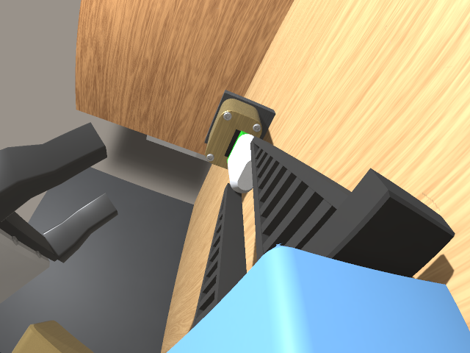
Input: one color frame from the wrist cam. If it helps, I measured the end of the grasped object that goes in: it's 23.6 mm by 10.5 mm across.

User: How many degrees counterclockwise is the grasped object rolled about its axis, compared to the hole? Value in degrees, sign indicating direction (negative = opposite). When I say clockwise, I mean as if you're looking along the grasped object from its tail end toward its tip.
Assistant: -3
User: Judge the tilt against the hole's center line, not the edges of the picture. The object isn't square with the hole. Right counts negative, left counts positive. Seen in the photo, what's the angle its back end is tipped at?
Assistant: -5°
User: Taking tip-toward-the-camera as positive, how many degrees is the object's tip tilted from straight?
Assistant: -9 degrees
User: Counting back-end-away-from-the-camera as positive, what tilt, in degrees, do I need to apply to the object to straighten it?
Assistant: 9 degrees
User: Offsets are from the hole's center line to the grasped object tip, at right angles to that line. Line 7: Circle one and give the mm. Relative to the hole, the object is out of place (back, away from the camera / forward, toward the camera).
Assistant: Forward, toward the camera, 3.8 mm
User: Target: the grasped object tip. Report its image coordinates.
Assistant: (240, 148)
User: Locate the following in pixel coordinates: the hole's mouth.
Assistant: (236, 145)
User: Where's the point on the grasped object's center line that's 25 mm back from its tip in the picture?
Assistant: (244, 159)
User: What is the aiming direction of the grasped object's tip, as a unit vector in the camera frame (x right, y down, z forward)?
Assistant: [-0.10, -0.37, 0.92]
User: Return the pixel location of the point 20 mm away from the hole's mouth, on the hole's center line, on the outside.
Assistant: (236, 157)
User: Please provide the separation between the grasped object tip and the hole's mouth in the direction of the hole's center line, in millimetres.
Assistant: 13.0
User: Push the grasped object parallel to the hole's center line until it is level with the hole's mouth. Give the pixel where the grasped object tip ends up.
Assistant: (240, 140)
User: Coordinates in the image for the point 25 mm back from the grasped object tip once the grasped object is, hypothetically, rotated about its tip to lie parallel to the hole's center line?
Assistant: (241, 165)
